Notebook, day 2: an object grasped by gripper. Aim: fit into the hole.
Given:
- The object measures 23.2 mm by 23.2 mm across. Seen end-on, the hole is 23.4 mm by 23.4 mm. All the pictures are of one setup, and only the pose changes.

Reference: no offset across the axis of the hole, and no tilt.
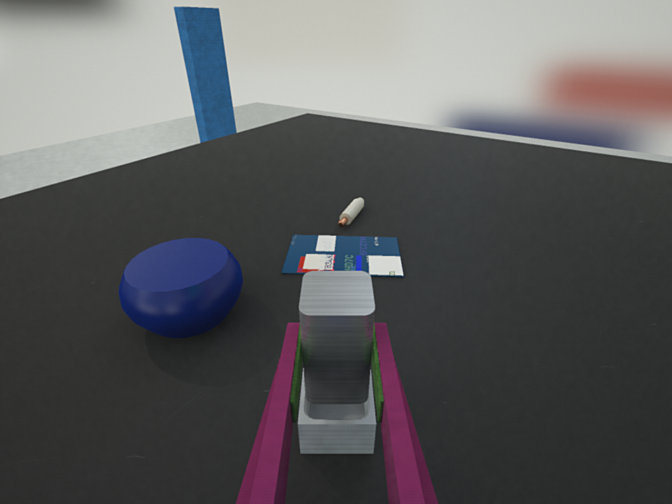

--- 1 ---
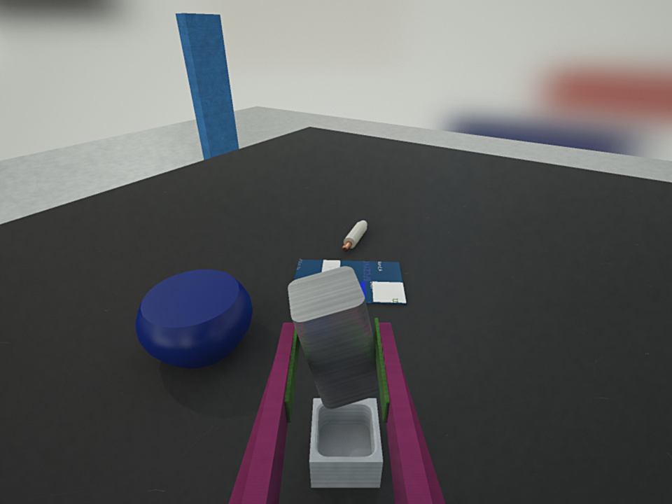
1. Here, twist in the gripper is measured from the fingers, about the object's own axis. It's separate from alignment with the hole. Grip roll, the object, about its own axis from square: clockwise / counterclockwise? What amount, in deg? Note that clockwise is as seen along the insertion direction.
11° counterclockwise

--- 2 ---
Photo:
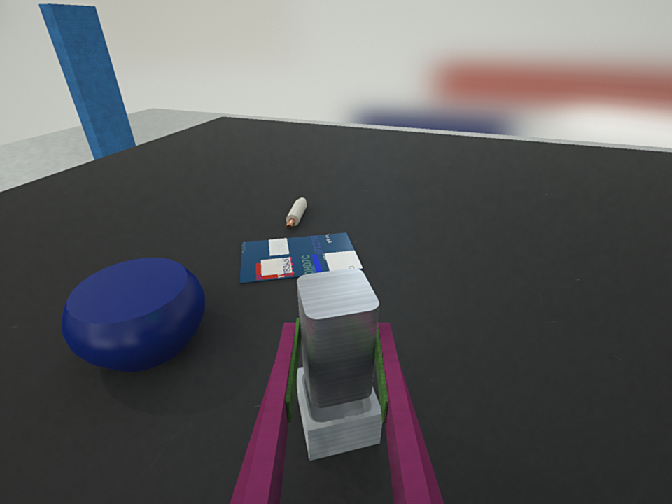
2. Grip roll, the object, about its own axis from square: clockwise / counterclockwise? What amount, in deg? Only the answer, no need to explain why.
14° counterclockwise

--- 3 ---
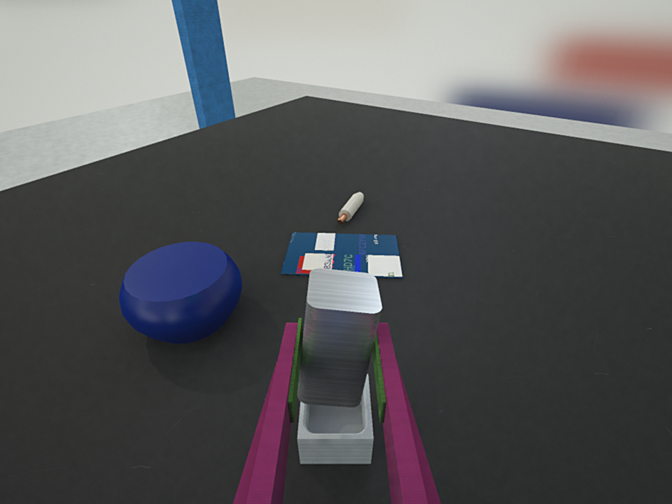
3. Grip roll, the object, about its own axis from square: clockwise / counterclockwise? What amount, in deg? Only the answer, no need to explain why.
0°

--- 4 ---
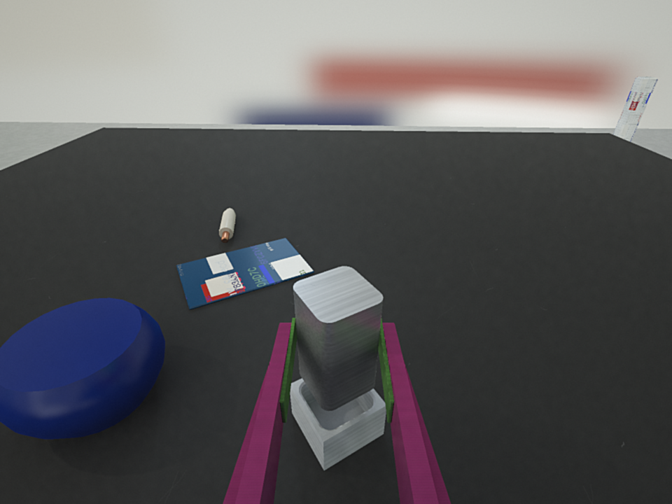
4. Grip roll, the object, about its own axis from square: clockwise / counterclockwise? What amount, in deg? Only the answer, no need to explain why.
31° counterclockwise

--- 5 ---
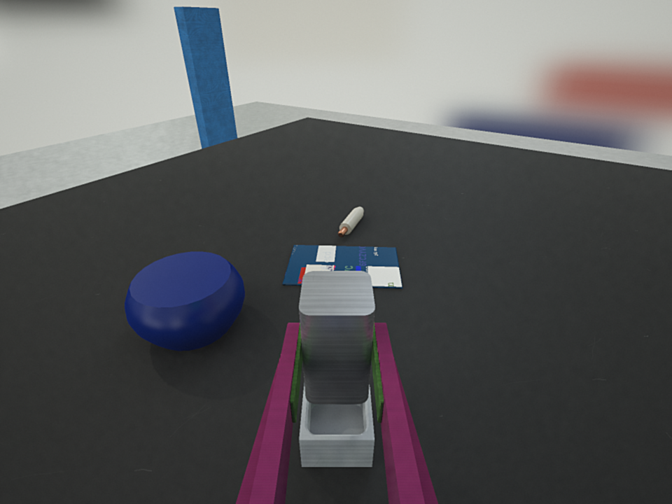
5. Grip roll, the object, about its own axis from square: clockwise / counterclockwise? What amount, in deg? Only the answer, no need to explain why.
0°
